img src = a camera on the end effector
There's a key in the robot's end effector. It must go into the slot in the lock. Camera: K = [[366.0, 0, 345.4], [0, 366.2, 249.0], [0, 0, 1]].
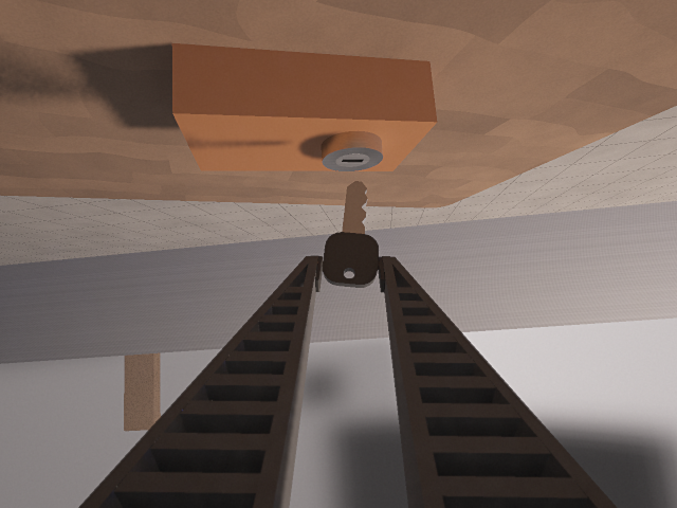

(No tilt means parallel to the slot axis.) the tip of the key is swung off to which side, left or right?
right

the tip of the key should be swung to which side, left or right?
left

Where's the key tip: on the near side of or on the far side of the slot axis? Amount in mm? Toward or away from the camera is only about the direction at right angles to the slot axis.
8.4 mm to the near side

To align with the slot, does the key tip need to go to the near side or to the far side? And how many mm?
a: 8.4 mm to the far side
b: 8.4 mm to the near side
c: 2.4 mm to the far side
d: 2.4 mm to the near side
a

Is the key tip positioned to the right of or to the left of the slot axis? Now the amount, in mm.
1.6 mm right

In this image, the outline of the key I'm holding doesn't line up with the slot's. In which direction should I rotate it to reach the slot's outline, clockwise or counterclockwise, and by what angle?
Clockwise, 12°.

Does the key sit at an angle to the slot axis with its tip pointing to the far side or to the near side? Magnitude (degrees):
15° to the far side

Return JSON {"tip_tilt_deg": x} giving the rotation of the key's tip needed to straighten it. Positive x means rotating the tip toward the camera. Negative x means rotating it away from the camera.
{"tip_tilt_deg": 15}
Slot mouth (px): (352, 160)
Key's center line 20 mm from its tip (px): (353, 228)
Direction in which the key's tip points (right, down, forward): [0.10, -0.92, 0.38]
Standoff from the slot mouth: 13.0 mm
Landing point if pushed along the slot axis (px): (355, 152)
